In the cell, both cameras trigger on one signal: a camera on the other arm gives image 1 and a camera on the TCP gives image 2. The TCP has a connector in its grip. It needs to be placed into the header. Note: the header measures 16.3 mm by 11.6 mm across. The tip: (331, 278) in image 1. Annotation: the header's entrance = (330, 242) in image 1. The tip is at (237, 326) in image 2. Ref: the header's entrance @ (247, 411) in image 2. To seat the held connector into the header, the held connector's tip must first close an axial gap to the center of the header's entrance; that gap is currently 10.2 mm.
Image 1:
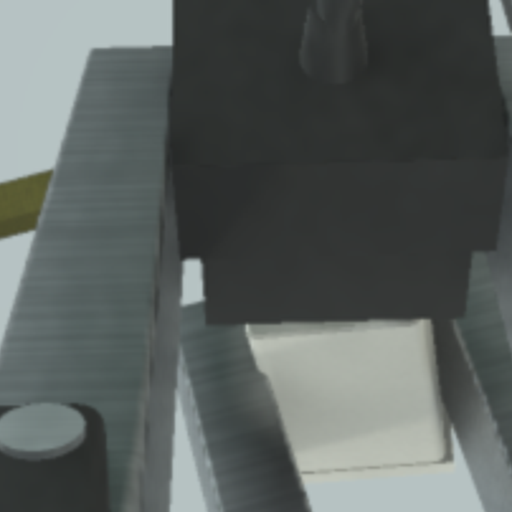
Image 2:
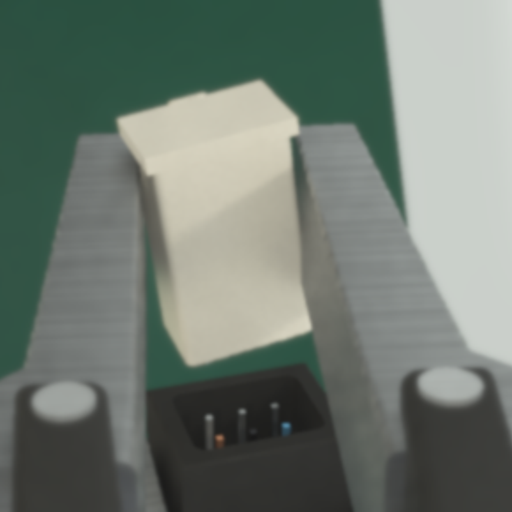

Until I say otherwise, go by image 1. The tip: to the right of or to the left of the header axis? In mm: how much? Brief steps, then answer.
Tip at (331, 278), header at (330, 242)
Gap along the axis ≈ 10.2 mm
Pushed straight in, it lands at (332, 212)
Its miss has a component of 1.8 px right
Scale that way ≈ 11.83 px/mm
Offset = 1.8 / 11.83 = 0.2 mm
So: Right, 0.2 mm
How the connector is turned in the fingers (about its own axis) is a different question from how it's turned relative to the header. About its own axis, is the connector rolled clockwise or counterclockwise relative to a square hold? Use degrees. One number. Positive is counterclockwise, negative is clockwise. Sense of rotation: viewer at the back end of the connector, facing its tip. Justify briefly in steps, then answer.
Across its tip, its midline runs from (245, 286) to (418, 271)
Square in the fingers, that would run from (248, 306) to (414, 251)
So it's rolled about 16° counterclockwise
So: 16
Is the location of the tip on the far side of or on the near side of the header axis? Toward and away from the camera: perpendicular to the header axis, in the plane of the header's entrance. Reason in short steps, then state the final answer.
Image 1: tip at (331, 278), header at (330, 242)
Image 2: tip at (237, 326), header at (247, 411)
Let g be the gap along the axis, d the offset away from image 1's camera, and s the offset to the right in image 1
s ≈ 0.2 mm
In image 1 it looks 3.3 mm out along the axis: 0.57 g - 0.82 d = 3.3
In image 2 it looks 9.9 mm out along the axis: 0.81 g + 0.54 d - 0.22 s = 9.9
Solving: g = 10.2 mm, d = 3.1 mm
So: Far side
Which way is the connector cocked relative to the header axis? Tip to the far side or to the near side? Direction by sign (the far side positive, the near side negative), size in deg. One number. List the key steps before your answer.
Tip at (331, 278)
20 mm back along its center line: (357, 389)
If it were straight, that would be at (329, 393)
The difference has a component of 2.9 px to the far side
At about 8.92 px/mm, that's 2.9 / 8.92 = 0.3 mm
Its back end leans asin(0.3 / 20) = 1° that way, so its tip points to the near side
So: -1
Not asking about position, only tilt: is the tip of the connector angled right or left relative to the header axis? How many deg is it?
Left, 8°
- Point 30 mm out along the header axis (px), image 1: (327, 420)
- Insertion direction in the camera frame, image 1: [-0.03, -0.61, -0.79]
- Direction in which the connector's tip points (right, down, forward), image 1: [-0.16, -0.59, -0.79]
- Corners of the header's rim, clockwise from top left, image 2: (169, 396), (294, 373), (328, 427), (196, 451)
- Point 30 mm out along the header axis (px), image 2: (249, 188)
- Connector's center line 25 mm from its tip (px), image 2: (208, 139)
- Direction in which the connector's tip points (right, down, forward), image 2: [0.15, 0.86, 0.48]
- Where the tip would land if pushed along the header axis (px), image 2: (237, 397)
